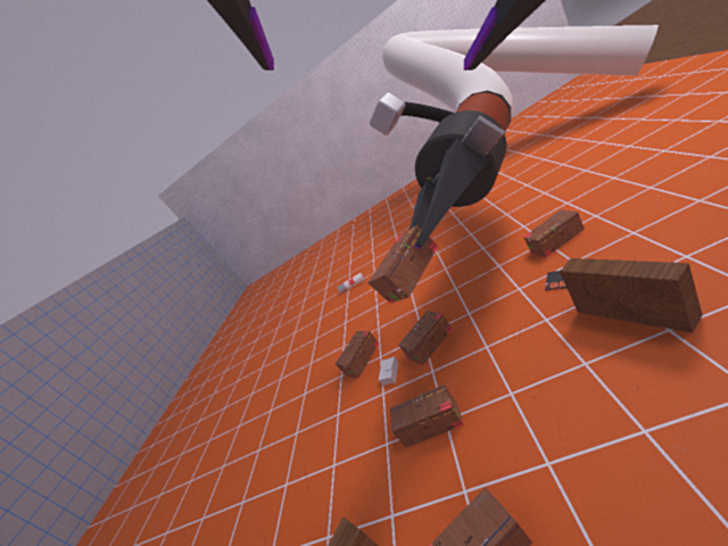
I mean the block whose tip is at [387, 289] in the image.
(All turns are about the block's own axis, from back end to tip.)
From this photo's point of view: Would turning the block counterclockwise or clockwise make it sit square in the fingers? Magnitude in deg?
15° counterclockwise
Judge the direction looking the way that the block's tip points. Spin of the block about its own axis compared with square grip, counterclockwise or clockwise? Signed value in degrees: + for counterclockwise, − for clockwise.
15
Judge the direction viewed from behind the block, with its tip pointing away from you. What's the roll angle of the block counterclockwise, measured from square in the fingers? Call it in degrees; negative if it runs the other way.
15
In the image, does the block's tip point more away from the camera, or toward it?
toward
